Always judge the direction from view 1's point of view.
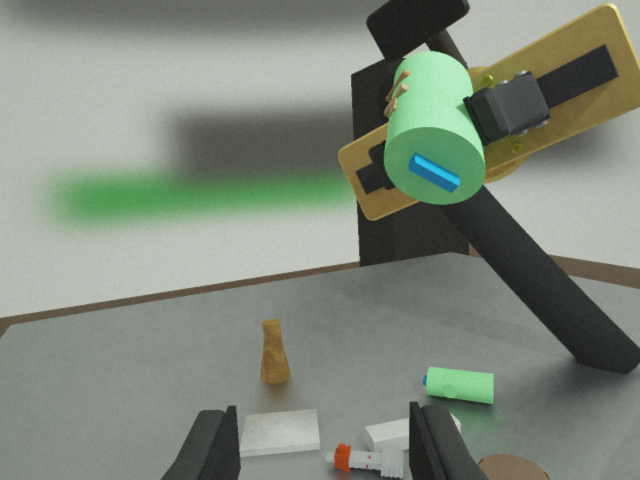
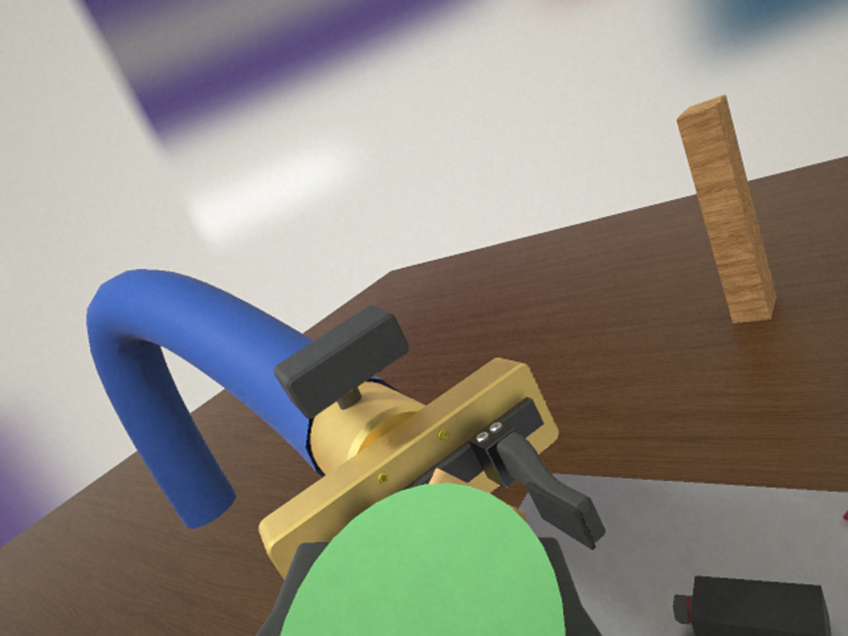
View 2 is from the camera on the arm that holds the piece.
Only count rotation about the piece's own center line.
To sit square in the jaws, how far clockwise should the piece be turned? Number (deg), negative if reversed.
28

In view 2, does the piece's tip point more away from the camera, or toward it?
away
